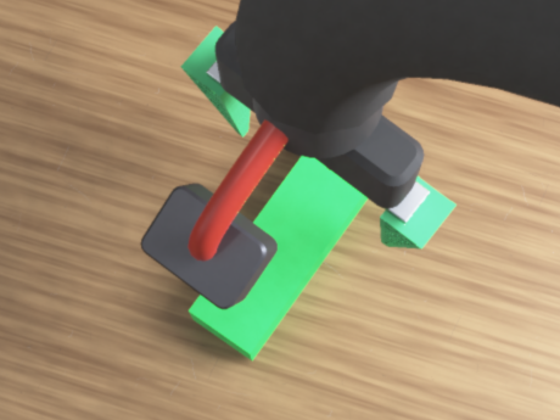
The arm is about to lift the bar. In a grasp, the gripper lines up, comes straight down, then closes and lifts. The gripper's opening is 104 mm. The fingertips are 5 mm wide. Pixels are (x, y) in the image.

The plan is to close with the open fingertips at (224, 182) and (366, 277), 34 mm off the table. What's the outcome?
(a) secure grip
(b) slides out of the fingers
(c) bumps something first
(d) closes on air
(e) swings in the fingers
d
